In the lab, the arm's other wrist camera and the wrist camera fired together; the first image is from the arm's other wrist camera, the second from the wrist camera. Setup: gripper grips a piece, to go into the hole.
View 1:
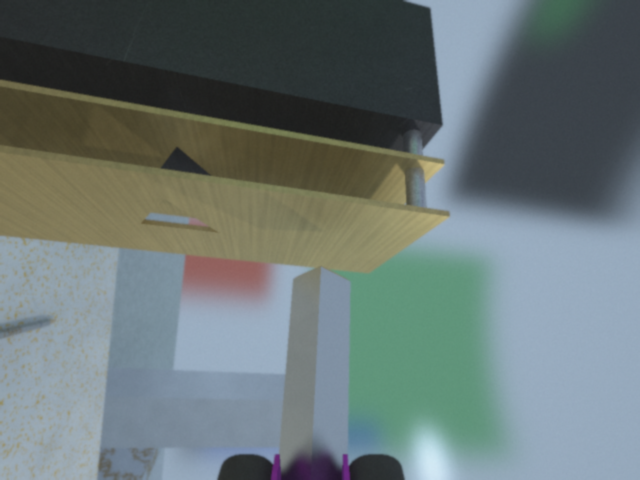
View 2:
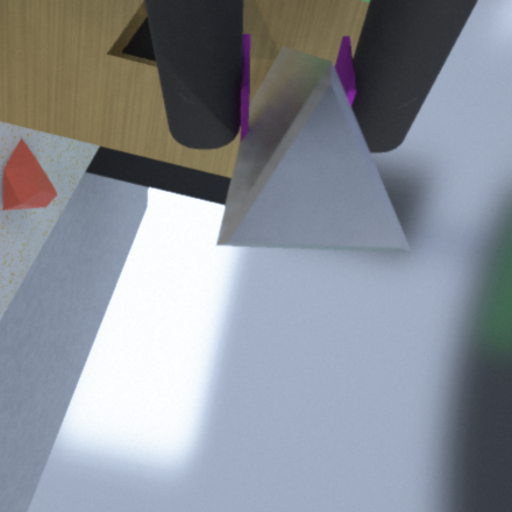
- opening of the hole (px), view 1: (175, 219)
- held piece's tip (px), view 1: (321, 273)
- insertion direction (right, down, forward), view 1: [0.05, -0.94, 0.34]
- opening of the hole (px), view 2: (144, 40)
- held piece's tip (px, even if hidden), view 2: (280, 86)
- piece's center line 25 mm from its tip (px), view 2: (284, 96)
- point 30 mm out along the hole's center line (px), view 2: (114, 40)
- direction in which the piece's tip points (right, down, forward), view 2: [0.05, -0.47, 0.88]
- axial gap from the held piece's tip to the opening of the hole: 10.4 mm
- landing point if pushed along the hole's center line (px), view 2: (279, 83)
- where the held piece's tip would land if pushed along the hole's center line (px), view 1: (323, 240)
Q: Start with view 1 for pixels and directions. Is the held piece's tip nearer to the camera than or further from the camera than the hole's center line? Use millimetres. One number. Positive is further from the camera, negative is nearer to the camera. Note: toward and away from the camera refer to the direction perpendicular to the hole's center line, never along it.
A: 0.2
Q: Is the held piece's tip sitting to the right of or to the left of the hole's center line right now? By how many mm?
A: 41.0 mm right
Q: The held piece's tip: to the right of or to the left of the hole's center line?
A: right
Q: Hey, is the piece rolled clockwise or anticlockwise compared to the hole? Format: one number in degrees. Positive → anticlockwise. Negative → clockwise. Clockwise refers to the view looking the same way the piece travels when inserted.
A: 12
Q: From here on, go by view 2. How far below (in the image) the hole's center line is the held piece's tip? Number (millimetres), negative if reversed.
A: 11.3
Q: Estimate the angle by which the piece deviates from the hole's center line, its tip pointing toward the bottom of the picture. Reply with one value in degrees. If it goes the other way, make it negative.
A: 0
